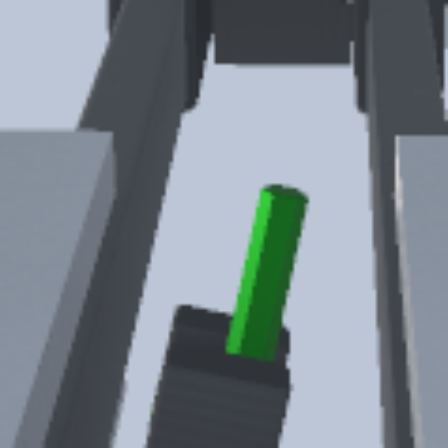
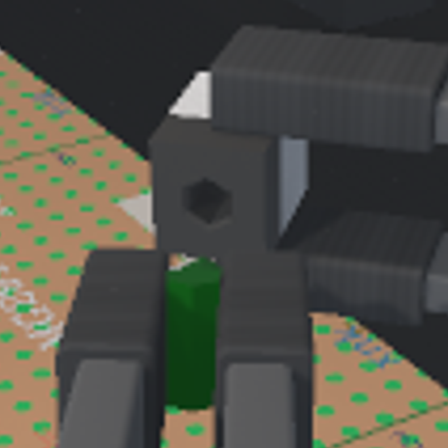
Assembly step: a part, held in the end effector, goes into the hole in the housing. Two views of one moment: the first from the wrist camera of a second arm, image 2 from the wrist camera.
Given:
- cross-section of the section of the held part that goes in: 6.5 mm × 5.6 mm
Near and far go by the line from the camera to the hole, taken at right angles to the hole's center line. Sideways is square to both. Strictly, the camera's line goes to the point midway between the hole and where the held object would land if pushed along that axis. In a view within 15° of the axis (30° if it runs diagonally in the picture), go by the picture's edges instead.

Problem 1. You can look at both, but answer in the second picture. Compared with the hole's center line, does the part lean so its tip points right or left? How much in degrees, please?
left, 7.3°

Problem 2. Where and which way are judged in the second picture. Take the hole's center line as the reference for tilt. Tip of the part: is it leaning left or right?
Left.

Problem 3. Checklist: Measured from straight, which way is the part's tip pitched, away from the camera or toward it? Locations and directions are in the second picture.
The tip is pitched 17.6° away from the camera.

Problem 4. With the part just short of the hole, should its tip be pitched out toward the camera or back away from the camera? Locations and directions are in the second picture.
Out toward the camera
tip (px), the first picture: (285, 190)
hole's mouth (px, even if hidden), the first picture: (285, 40)
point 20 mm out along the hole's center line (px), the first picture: (285, 177)
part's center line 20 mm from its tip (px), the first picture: (254, 334)
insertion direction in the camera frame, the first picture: [0.00, -0.94, -0.34]
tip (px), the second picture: (202, 279)
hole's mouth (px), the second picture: (207, 204)
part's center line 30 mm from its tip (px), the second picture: (193, 366)
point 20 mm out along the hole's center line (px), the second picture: (163, 275)
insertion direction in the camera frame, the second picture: [0.28, -0.56, 0.78]
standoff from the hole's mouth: 19 mm
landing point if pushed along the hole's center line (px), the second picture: (242, 209)
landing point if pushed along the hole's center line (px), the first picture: (285, 55)

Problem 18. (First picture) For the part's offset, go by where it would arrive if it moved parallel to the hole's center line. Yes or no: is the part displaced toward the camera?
Yes

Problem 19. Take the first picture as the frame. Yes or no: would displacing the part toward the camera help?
No

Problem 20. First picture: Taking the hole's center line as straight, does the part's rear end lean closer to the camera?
yes

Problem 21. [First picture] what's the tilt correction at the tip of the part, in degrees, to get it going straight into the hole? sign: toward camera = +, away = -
+14.7°
